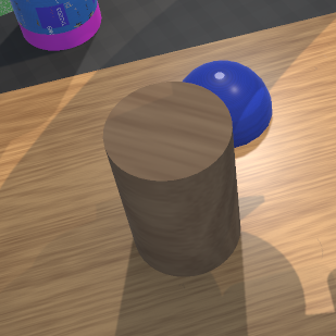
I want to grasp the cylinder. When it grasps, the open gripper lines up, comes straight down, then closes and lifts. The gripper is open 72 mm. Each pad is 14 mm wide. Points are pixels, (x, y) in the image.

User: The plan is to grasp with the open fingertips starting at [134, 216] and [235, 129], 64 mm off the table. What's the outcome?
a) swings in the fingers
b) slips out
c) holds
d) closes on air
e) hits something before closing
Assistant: c
